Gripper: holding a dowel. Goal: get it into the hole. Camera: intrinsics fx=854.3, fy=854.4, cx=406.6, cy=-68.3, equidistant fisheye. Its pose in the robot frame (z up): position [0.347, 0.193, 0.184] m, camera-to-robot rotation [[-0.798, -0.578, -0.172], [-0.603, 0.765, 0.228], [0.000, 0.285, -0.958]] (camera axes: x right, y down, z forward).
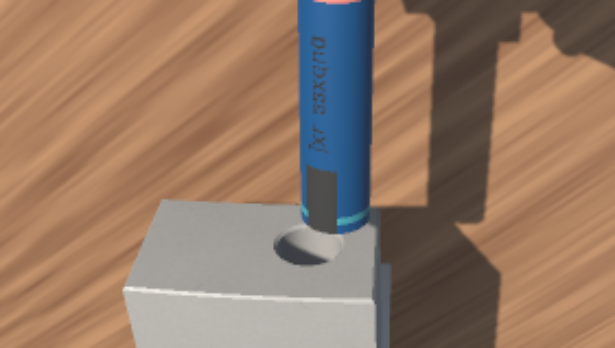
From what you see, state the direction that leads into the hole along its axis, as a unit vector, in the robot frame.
[-0.60, 0.80, 0.00]
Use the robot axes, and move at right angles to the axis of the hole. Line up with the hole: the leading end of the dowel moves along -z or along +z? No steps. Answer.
-z
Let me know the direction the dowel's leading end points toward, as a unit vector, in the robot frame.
[-0.57, 0.82, 0.02]
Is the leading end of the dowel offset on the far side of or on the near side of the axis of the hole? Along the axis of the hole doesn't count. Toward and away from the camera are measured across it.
near side
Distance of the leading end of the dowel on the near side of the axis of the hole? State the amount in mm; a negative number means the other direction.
6.8
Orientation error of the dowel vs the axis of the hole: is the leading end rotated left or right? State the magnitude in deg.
2° left
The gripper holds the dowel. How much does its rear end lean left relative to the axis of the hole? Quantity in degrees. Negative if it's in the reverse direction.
-2
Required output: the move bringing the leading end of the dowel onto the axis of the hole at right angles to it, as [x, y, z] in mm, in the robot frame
[4.1, 3.1, -6.2]
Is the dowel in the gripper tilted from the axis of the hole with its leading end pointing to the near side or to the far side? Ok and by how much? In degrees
1° to the near side
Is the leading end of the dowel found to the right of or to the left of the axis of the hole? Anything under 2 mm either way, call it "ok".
right
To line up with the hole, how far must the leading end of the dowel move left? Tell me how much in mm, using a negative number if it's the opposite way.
4.4
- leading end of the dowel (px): (335, 214)
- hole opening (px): (308, 243)
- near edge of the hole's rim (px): (309, 263)
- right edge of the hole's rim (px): (341, 242)
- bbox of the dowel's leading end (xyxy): [301, 195, 369, 234]
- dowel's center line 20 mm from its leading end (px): (335, 94)
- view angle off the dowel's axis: 55°
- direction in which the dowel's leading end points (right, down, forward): [-0.04, 0.96, 0.27]
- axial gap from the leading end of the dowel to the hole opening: 10.4 mm
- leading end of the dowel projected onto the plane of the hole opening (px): (338, 268)
